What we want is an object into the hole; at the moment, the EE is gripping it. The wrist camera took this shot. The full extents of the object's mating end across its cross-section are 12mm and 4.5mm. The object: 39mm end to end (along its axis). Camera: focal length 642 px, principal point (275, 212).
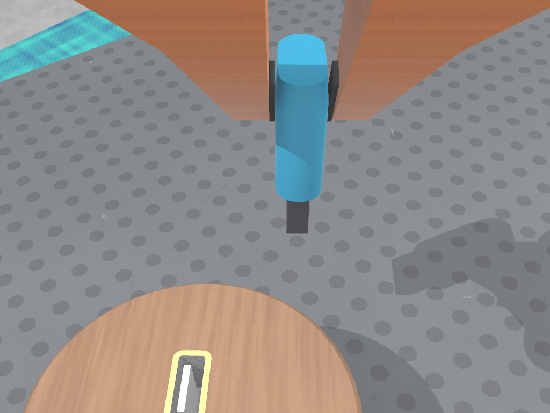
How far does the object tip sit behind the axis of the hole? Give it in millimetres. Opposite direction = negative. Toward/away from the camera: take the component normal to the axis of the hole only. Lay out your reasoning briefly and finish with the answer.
Lower end at (296, 213), hole at (188, 385)
Gap along the axis ≈ 7.2 mm
Pushed straight in, it lands at (296, 235)
Its miss has a component of 135.3 px away from the viewer
Scale that way ≈ 3.98 px/mm
Offset = 135.3 / 3.98 = 34.0 mm
So: +34.0
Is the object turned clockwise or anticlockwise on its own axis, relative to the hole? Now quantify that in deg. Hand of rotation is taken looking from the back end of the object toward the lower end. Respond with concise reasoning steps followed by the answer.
Across its lower end, its midline runs from (286, 213) to (306, 213)
Matched to the hole, that would run from (286, 212) to (306, 213)
So it's rolled about 2° anticlockwise
So: 2 deg anticlockwise
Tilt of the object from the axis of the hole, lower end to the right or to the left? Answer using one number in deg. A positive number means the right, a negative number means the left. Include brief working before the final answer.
Lower end at (296, 213)
30 mm back along its center line: (300, 101)
If it were straight, that would be at (294, 97)
The difference has a component of 4.6 px to the right
At about 5.48 px/mm, that's 4.6 / 5.48 = 0.8 mm
Its back end leans asin(0.8 / 30) = 2° that way, so its lower end points to the left
So: -2
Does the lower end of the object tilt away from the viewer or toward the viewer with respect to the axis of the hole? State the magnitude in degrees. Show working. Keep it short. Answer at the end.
Lower end at (296, 213)
30 mm back along its center line: (300, 101)
If it were straight, that would be at (294, 97)
The difference has a component of 4.4 px toward the viewer
At about 3.31 px/mm, that's 4.4 / 3.31 = 1.3 mm
Its back end leans asin(1.3 / 30) = 2° that way, so its lower end points away from the viewer
So: 2 deg away
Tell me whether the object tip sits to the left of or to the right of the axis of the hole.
Right
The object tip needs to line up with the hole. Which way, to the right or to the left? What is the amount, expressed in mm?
24.9 mm left
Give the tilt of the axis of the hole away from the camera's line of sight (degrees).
31
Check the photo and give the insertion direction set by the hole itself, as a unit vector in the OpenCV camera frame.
[0.03, 0.70, 0.71]
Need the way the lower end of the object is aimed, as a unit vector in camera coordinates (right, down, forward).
[0.00, 0.67, 0.74]
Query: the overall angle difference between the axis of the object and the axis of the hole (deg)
3
